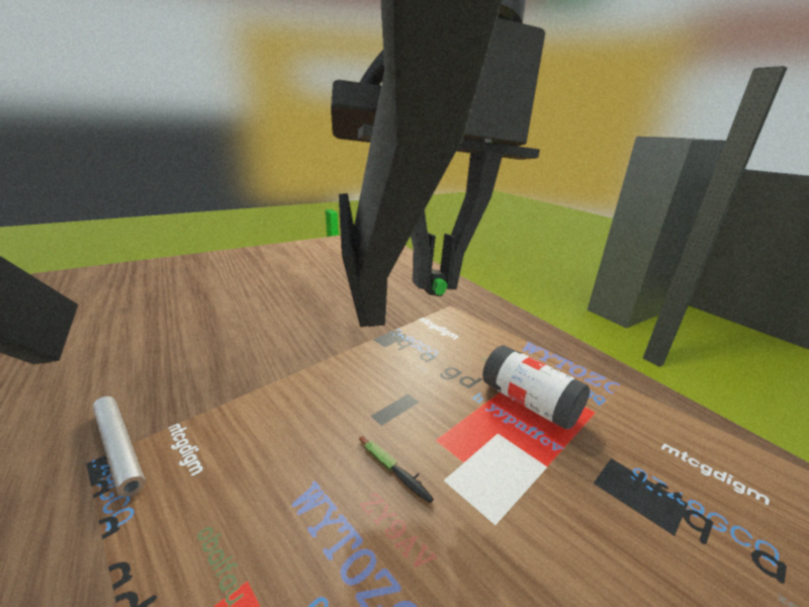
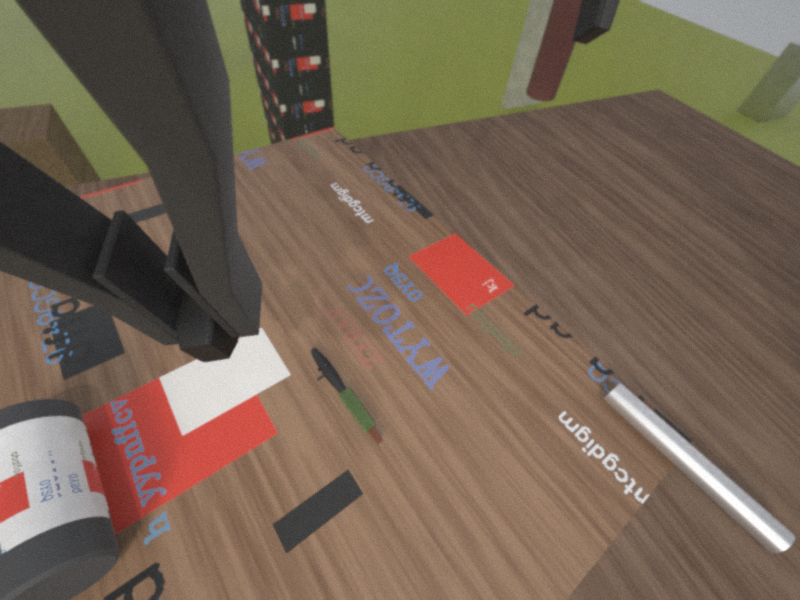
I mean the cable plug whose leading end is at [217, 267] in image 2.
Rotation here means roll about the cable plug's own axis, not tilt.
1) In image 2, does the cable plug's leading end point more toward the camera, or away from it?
Away
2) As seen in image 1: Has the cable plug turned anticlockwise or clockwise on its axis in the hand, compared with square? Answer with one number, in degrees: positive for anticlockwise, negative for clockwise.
-6.0
